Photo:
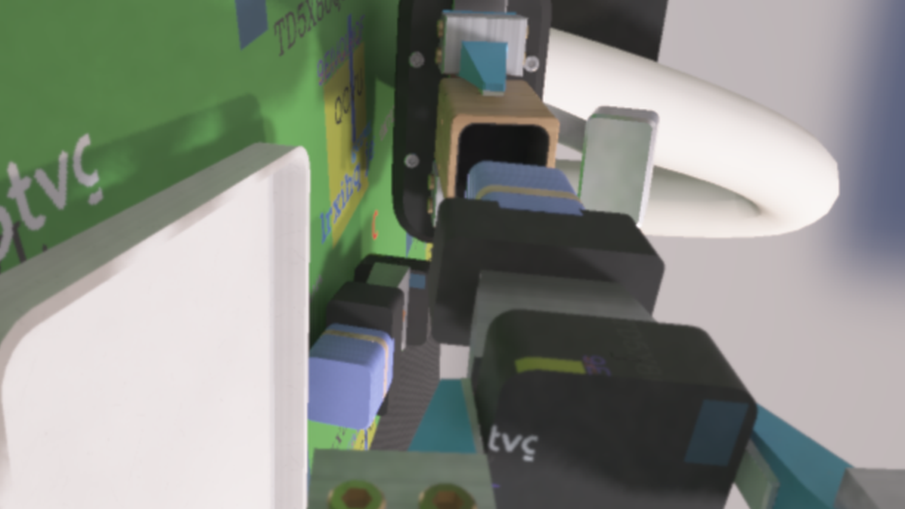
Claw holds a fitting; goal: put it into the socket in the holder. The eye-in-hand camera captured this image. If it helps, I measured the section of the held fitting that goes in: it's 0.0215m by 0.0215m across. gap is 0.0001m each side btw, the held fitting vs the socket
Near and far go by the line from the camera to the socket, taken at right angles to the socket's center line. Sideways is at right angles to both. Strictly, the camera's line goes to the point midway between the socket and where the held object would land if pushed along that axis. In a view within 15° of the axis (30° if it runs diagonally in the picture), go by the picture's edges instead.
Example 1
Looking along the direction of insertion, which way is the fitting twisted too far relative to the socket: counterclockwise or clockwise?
clockwise
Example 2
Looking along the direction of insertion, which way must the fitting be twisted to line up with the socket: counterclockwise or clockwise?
counterclockwise
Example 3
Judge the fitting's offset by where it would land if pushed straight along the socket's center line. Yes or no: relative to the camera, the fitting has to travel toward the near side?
Yes
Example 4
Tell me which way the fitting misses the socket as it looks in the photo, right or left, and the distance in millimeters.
Left, 1.7 millimeters
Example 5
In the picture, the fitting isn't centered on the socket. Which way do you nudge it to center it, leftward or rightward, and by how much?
Rightward, 1.7 mm
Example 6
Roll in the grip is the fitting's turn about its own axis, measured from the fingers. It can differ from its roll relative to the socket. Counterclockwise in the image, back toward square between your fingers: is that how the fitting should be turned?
Yes
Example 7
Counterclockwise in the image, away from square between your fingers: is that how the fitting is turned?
No
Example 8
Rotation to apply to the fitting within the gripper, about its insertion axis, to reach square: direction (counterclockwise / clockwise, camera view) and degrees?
counterclockwise, 4°
